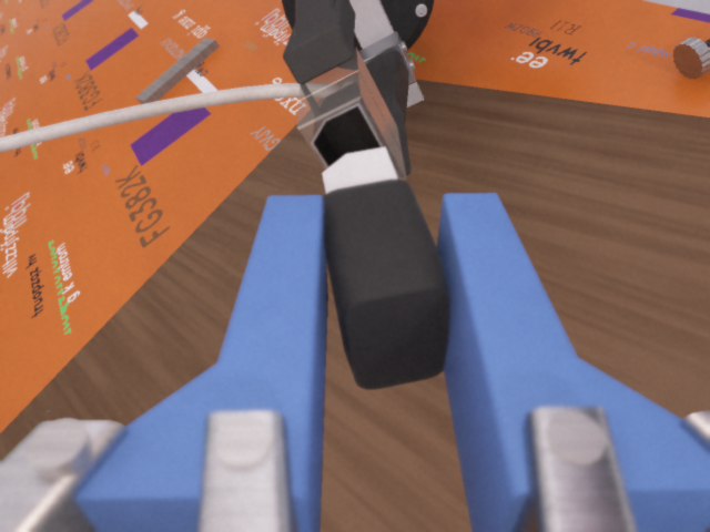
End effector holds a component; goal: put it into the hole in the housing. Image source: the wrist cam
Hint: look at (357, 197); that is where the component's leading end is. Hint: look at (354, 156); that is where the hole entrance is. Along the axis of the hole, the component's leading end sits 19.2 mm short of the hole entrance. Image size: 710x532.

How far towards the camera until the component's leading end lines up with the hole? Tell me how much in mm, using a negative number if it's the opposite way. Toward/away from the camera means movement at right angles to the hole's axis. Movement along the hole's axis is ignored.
-4
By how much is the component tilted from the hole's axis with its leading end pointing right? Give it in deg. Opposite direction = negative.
-8
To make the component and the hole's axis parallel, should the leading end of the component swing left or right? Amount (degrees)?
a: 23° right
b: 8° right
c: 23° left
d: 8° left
b
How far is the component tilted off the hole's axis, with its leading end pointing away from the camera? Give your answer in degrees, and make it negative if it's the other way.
-1
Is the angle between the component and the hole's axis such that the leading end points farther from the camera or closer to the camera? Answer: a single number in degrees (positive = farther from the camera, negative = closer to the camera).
-1
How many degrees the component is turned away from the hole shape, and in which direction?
21° clockwise
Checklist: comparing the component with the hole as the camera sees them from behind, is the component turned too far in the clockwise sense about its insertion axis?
Yes
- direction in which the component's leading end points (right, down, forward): [-0.17, -0.69, 0.71]
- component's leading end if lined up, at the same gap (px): (358, 215)
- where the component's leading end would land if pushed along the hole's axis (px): (353, 139)
